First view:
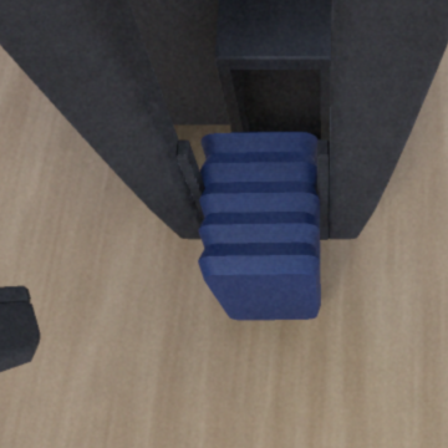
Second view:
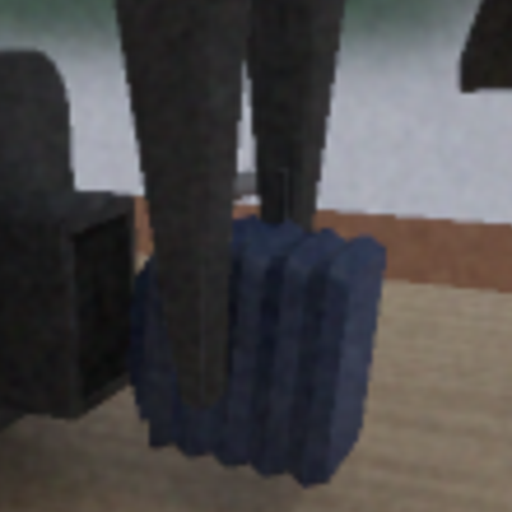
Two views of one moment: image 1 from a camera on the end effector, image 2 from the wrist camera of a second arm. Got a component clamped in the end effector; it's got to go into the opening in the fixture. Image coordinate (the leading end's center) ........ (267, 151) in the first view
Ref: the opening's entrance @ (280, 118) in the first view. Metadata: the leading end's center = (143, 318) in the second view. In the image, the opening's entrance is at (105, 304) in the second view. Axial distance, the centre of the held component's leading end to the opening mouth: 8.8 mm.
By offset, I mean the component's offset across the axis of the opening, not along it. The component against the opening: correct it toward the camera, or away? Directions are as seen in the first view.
toward the camera

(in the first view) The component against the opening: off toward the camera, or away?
away

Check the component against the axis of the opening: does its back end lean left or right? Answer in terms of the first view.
Right

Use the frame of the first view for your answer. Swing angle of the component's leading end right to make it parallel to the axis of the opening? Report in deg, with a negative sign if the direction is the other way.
+2
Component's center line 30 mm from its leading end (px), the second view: (311, 354)
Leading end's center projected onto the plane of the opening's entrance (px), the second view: (97, 313)
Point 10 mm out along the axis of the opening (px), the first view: (279, 153)
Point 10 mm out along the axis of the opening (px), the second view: (157, 310)

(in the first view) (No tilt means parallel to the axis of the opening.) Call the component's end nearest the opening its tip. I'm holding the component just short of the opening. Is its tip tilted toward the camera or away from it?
Toward the camera.

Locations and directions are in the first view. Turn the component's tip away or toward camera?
away
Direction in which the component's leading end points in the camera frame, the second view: [-0.93, -0.21, 0.31]
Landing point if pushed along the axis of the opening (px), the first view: (268, 121)

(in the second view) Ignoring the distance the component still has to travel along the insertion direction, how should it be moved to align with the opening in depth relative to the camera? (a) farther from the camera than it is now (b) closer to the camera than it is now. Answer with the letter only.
a

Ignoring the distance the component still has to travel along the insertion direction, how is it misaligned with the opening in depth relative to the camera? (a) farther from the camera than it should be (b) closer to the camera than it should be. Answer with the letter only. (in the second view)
b

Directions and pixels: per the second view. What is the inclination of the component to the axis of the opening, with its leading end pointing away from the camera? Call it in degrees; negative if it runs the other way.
-3
